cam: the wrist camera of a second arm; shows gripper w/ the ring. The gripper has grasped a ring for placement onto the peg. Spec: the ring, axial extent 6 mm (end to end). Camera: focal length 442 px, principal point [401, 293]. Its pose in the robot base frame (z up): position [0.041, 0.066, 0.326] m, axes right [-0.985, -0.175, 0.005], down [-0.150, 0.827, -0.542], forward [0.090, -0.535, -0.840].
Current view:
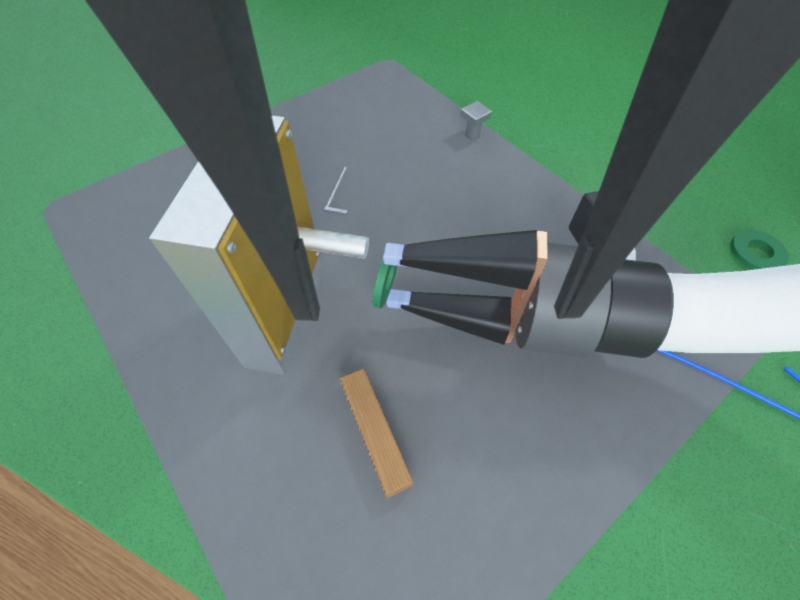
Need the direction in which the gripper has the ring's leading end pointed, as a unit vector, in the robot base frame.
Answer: [0.99, -0.12, 0.06]
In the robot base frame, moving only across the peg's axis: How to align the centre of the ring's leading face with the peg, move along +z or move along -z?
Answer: +z
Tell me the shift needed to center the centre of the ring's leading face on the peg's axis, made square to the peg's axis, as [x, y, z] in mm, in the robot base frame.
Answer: [0.0, 0.9, 31.6]
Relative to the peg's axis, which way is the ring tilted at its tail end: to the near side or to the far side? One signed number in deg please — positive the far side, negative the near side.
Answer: -1
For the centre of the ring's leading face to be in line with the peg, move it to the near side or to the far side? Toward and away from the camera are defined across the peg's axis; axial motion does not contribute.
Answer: near side
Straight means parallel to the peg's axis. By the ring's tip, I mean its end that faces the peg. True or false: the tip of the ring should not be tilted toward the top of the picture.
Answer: True
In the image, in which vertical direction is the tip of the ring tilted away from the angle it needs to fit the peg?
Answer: Up
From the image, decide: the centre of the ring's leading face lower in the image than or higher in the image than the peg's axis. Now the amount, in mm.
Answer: lower, 17.9 mm
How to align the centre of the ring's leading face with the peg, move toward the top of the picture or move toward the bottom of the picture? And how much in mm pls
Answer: up, 17.9 mm
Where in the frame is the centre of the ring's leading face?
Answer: [382, 275]
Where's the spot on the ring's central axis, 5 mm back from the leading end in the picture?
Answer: [389, 277]
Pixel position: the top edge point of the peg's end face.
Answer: [368, 237]
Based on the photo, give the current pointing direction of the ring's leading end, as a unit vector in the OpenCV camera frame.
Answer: [-0.96, -0.28, 0.11]
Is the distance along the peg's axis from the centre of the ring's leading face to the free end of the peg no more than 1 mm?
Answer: no
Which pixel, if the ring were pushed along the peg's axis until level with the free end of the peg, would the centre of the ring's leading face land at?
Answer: [369, 273]
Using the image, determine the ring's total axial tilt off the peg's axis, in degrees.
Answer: 7°
